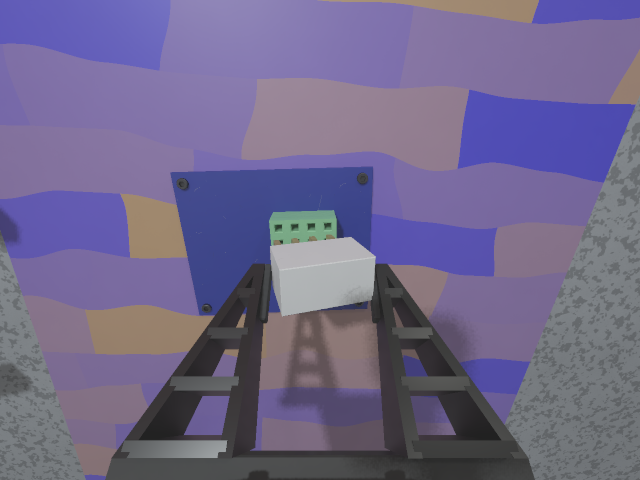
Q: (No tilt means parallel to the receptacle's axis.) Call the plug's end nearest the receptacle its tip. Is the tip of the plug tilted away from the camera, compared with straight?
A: Yes

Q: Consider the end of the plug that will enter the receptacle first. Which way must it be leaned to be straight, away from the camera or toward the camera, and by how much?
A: Toward the camera, 2°

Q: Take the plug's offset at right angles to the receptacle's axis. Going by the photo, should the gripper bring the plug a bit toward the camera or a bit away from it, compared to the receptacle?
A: A bit toward the camera, 2 mm.

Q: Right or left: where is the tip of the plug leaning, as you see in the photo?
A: left
